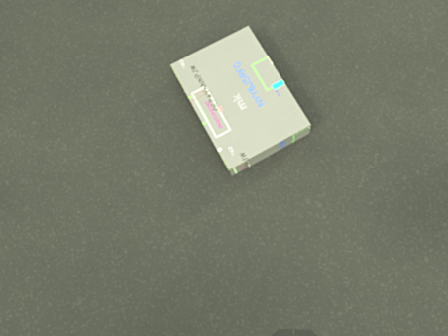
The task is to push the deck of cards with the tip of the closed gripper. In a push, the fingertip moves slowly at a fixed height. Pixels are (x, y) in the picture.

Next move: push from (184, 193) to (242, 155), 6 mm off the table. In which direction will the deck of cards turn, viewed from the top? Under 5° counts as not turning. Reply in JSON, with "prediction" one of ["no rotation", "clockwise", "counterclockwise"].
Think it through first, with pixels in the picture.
In the picture, it goes mostly right.
The center of mass is at (240, 99).
The push's line passes below the center of mass.
Pushing right, below the center of mass, turns it counterclockwise.
Answer: {"prediction": "counterclockwise"}
